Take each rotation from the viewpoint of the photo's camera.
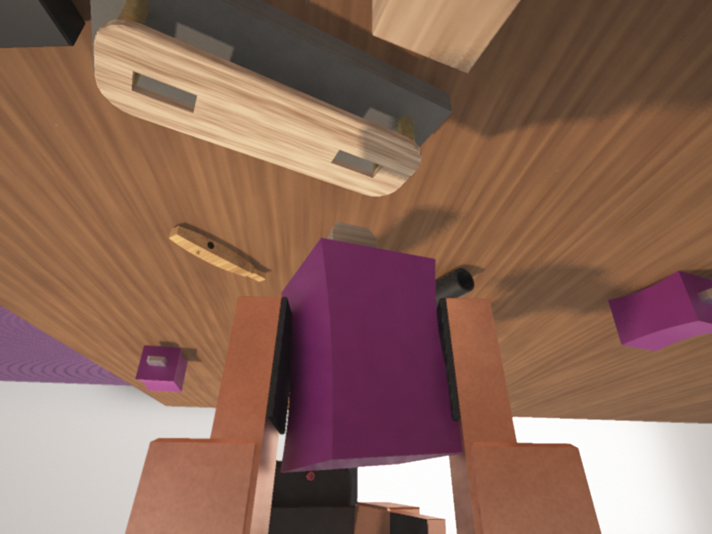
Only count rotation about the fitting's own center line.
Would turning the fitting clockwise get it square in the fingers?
No
